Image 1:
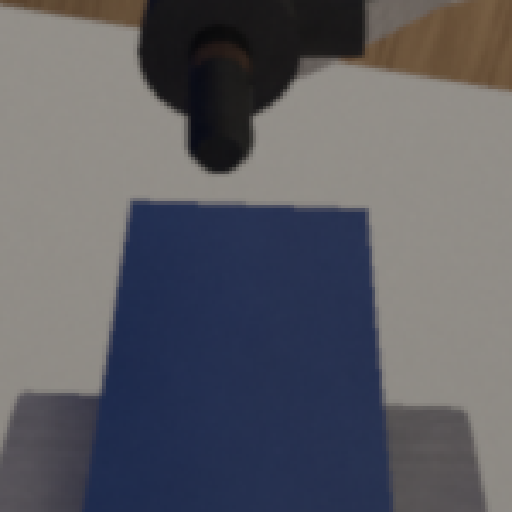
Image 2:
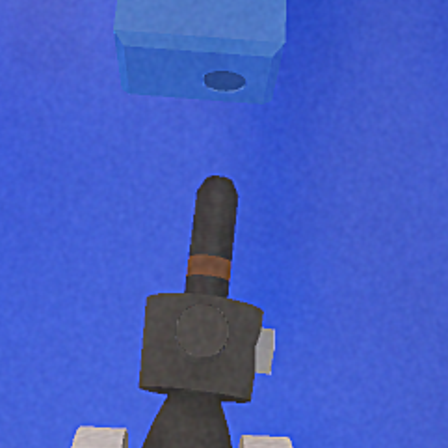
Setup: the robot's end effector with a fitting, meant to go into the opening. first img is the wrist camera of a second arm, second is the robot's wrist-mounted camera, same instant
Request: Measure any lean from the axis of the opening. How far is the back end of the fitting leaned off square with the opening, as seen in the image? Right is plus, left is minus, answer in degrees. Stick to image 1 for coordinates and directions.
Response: -2°
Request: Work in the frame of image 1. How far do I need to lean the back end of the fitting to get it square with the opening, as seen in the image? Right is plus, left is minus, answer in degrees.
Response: 2°
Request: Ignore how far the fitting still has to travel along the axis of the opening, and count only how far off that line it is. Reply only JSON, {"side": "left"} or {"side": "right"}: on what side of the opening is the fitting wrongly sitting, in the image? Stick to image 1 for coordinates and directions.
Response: {"side": "left"}
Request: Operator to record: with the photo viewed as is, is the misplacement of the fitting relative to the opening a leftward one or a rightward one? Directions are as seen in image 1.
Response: Leftward
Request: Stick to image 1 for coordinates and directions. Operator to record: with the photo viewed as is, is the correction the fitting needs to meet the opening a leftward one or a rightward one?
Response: Rightward
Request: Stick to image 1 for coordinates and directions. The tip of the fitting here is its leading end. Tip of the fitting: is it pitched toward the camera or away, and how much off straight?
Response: Toward, 2°
